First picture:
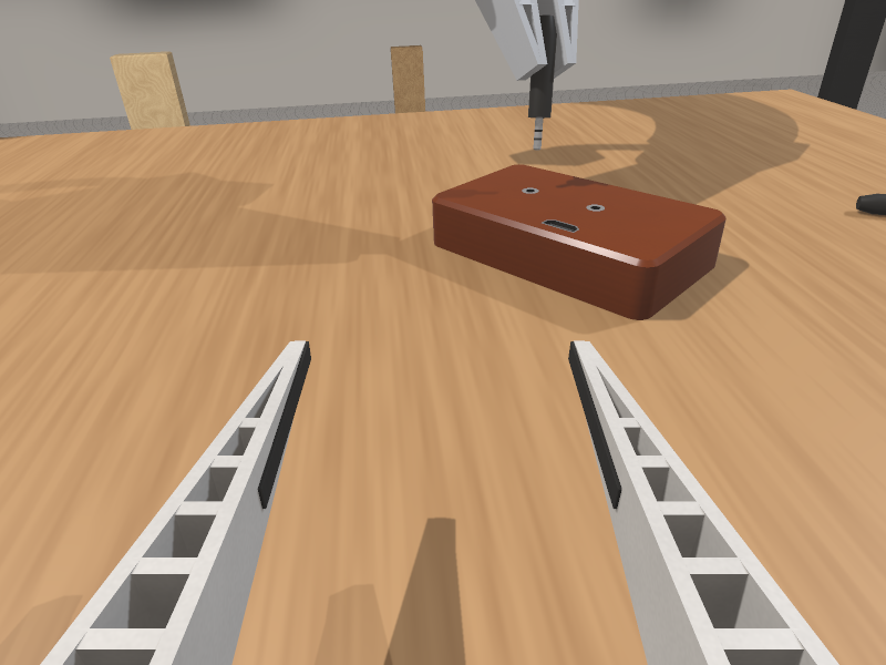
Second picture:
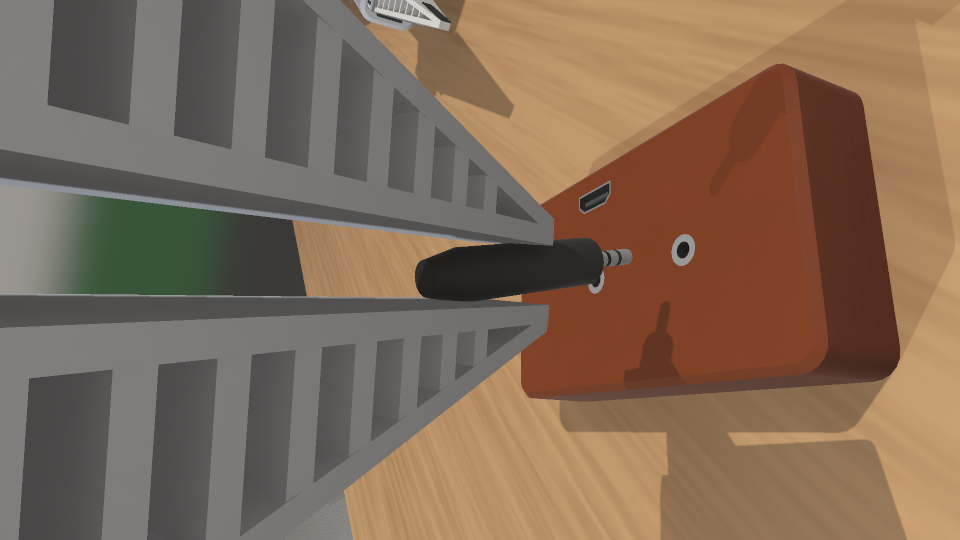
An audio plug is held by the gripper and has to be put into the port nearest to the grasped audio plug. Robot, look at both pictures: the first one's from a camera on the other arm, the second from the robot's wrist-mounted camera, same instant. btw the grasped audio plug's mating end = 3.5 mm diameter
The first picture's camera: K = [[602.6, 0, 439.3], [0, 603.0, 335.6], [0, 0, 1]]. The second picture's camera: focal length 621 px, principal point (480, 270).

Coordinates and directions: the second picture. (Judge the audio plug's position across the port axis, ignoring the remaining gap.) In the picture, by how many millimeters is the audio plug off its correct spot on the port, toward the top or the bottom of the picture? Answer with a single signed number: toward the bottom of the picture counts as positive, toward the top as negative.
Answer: +4 mm
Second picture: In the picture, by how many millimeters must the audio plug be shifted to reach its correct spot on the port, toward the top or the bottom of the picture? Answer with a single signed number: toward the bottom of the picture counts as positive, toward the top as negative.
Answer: -4 mm
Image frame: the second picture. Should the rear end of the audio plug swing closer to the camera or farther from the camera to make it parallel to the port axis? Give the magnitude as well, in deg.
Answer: Farther, 15 degrees
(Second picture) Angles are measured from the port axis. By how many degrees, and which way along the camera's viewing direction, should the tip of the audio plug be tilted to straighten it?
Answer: 15° toward the camera
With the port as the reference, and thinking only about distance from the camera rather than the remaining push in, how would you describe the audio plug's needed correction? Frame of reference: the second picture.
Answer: Further from the camera
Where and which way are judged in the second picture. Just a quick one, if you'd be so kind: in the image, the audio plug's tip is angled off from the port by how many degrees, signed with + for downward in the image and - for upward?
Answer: -11°
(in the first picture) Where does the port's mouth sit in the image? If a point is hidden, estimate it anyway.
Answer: (530, 190)
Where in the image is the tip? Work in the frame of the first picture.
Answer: (537, 150)
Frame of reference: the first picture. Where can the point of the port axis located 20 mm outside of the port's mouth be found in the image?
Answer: (532, 146)
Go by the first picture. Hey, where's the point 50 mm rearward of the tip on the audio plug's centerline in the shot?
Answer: (545, 28)
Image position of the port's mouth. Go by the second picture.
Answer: (683, 250)
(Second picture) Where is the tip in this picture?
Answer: (627, 256)
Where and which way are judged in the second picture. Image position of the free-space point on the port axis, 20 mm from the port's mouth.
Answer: (616, 236)
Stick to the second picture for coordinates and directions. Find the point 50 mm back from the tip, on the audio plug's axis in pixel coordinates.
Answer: (446, 276)
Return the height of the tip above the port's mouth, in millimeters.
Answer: 17 mm
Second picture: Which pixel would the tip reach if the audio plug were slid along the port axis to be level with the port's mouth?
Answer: (686, 267)
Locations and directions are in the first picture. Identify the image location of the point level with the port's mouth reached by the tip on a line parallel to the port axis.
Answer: (535, 187)
